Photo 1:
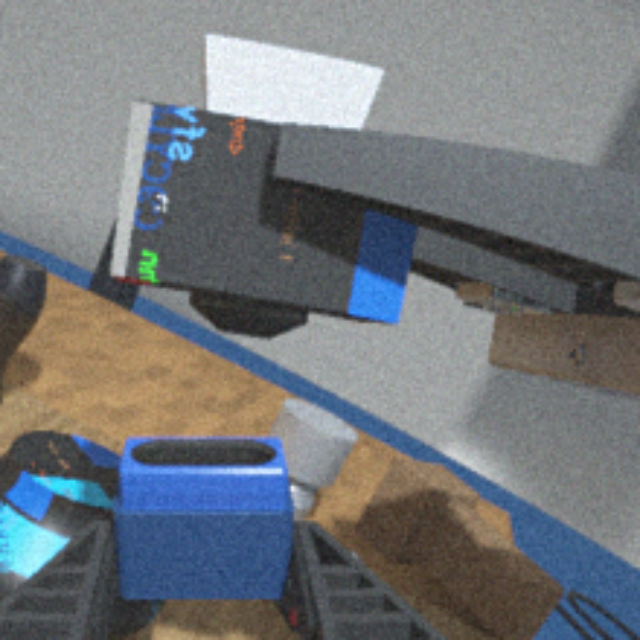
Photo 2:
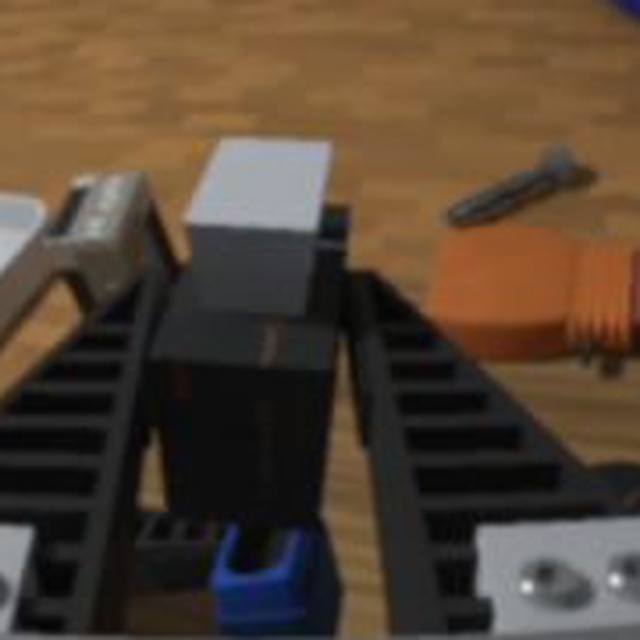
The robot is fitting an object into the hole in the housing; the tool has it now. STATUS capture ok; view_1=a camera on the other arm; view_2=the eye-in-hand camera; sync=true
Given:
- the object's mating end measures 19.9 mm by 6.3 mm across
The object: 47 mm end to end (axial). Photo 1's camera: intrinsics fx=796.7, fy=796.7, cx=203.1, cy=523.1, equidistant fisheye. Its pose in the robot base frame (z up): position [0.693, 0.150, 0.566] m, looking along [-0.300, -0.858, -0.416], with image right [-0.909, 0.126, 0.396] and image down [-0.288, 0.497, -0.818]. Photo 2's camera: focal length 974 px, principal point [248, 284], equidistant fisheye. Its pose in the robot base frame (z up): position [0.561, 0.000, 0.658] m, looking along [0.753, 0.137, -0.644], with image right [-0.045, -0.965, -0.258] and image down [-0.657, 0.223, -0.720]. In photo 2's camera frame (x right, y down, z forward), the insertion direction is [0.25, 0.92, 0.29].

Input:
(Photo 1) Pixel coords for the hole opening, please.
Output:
[203, 452]

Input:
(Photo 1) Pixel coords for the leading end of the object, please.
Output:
[244, 335]

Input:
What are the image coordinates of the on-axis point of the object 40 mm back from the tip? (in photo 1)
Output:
[282, 104]

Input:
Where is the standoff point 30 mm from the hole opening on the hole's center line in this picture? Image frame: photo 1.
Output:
[203, 274]

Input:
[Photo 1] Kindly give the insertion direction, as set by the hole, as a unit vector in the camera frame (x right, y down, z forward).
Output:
[0.00, 0.87, 0.50]

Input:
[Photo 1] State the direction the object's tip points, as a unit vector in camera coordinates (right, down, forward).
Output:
[-0.16, 0.96, 0.23]

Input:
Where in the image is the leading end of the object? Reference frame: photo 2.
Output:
[263, 457]

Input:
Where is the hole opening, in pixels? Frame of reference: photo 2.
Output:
[262, 533]

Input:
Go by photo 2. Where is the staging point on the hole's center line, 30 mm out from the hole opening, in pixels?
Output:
[215, 380]

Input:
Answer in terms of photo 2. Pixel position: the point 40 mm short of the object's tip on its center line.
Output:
[263, 228]

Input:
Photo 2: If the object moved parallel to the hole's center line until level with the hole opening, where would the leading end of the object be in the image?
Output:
[290, 552]

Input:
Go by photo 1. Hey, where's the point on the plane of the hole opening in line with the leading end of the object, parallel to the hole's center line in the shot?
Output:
[242, 437]

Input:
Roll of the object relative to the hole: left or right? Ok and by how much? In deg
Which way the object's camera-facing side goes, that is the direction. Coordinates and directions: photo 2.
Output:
Right, 1°

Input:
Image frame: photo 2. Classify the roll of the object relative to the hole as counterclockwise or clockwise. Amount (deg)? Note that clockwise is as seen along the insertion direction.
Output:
Counterclockwise, 1°

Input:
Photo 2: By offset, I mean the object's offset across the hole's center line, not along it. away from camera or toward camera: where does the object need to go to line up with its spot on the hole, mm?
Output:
away from camera, 8 mm

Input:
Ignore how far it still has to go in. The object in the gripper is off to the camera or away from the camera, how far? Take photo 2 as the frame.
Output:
To the camera, 8 mm.

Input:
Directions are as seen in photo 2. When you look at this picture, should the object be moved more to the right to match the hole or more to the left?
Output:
left

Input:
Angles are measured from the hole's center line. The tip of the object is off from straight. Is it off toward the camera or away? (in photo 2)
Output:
away

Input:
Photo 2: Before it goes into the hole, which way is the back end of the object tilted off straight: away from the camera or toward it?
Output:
The back end is tilted 14° toward the camera.

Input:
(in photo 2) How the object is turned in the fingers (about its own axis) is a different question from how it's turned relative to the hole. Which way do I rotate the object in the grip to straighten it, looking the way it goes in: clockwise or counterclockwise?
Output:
counterclockwise

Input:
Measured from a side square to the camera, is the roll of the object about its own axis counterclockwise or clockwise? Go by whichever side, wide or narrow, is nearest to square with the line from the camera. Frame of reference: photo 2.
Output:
Clockwise

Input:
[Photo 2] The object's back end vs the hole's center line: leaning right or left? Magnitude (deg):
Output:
Right, 12°

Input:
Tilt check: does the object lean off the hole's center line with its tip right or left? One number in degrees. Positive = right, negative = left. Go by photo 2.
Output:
-12
